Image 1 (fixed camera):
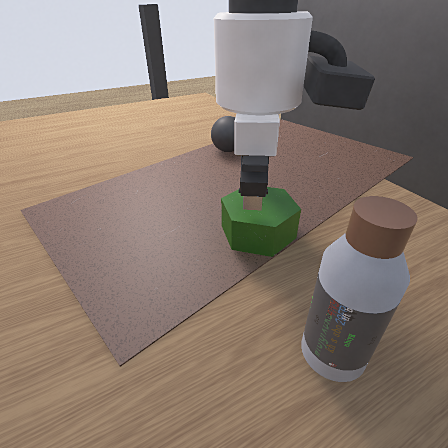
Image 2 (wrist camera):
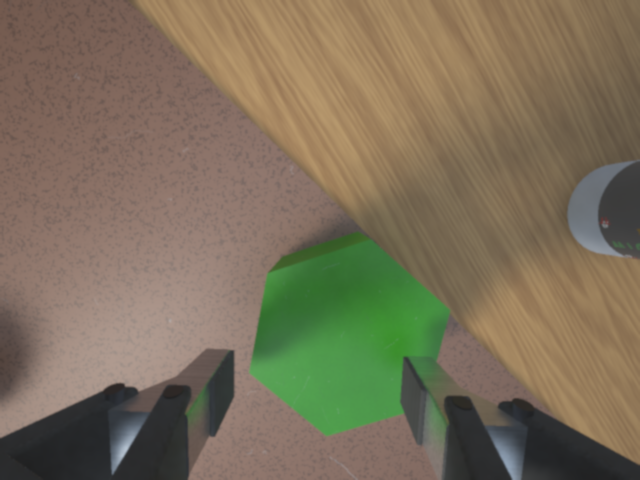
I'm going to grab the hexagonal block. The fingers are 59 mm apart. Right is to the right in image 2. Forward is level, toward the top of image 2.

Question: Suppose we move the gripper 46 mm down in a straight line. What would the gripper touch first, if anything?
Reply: The hexagonal block
